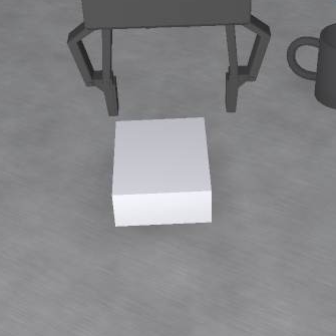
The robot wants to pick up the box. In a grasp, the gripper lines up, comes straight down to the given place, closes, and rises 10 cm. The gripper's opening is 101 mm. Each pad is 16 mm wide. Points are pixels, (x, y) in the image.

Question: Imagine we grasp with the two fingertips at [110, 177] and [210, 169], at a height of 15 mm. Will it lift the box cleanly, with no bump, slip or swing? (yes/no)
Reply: yes
